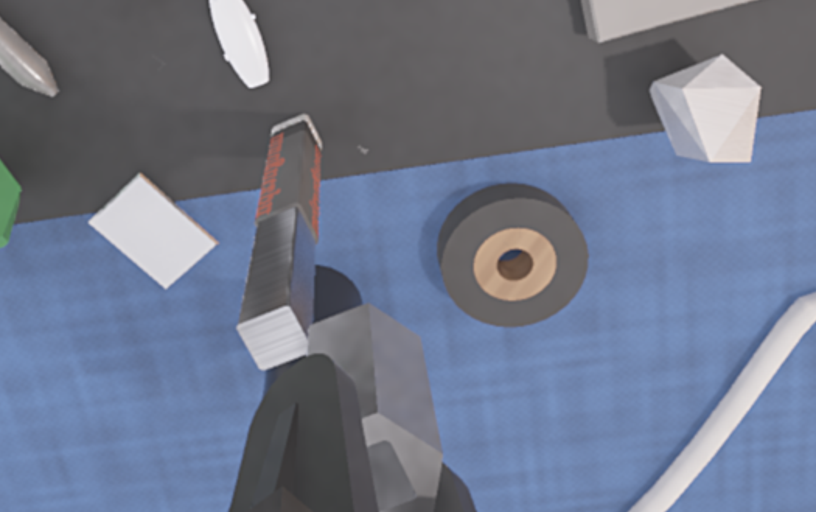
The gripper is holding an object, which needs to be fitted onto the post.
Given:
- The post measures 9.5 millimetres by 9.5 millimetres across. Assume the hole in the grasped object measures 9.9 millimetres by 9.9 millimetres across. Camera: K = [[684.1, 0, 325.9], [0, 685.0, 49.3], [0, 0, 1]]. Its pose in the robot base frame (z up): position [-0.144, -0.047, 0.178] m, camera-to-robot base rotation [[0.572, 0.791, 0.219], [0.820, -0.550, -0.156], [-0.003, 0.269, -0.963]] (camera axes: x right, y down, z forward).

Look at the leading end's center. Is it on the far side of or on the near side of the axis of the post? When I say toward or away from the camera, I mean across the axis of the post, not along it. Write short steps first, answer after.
Leading end at (361, 358), post at (274, 338)
Gap along the axis ≈ 0.6 mm
Pushed straight on, it lands at (361, 355)
Its miss has a component of 15.3 px to the far side
Scale that way ≈ 5.2 px/mm
Offset = 15.3 / 5.2 = 2.9 mm
Answer: Far side
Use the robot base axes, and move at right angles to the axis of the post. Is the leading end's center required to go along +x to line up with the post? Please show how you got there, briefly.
Move right ≈ -14.2 mm, along [0.59, 0.81, 0.00]
Move to the far side ≈ -2.9 mm, along [0.81, -0.59, 0.00]
x: -14.2 × 0.59 + -2.9 × 0.81 = -10.7 mm
Answer: No
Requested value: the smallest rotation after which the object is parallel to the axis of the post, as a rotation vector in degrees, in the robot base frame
[1, 2, 0]
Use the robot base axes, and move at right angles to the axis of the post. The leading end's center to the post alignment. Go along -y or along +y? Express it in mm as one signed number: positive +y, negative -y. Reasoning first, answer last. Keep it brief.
Move right ≈ -14.2 mm, along [0.59, 0.81, 0.00]
Move to the far side ≈ -2.9 mm, along [0.81, -0.59, 0.00]
y: -14.2 × 0.81 + -2.9 × -0.59 = -9.8 mm
Answer: -9.8
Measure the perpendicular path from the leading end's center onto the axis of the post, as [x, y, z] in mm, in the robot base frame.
[-10.7, -9.7, 0.0]
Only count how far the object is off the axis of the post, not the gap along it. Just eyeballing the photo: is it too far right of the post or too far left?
It's too far right.
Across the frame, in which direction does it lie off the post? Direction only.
right
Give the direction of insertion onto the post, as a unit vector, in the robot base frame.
[0.00, 0.00, -1.00]
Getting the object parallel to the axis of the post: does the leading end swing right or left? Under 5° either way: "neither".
neither
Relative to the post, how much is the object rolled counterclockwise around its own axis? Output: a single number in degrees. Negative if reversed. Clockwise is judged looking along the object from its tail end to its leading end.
0
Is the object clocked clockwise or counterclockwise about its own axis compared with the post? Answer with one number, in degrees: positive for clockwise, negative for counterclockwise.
0
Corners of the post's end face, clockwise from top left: (235, 326), (288, 305), (313, 350), (260, 370)
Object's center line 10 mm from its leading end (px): (363, 402)
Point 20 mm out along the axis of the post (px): (263, 439)
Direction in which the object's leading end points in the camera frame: [0.01, -0.23, 0.97]
